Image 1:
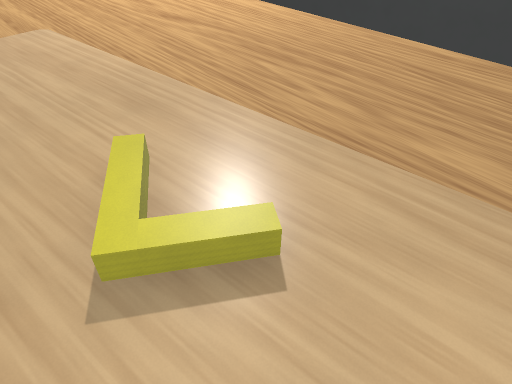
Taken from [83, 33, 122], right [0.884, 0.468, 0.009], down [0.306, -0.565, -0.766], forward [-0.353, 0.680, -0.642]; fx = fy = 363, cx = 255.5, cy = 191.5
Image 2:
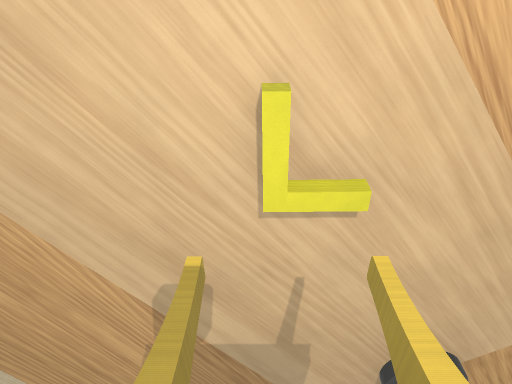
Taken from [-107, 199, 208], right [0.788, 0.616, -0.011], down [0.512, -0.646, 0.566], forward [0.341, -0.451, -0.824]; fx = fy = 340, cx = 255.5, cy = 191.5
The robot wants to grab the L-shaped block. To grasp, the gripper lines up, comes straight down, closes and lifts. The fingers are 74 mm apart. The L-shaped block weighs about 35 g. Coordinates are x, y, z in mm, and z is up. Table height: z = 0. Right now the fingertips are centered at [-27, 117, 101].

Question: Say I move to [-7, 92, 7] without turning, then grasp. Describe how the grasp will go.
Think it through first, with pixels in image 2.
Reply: Open fingertips: [226, 201] and [327, 200]
Their height above the table: 7 mm
Way in: a finger hits the L-shaped block at [338, 201].
Answer: A finger hits the L-shaped block on the way in.

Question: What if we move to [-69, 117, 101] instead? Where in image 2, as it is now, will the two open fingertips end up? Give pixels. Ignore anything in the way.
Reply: [118, 222] and [299, 221]

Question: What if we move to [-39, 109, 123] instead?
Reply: [161, 305] and [348, 305]

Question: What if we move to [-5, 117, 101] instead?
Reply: [243, 287] and [401, 286]

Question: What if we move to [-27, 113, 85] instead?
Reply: [203, 246] and [353, 246]

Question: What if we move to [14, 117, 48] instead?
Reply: [271, 231] and [391, 231]

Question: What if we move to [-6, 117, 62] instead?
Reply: [245, 231] and [376, 231]

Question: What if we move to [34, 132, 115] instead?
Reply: [331, 330] and [495, 330]
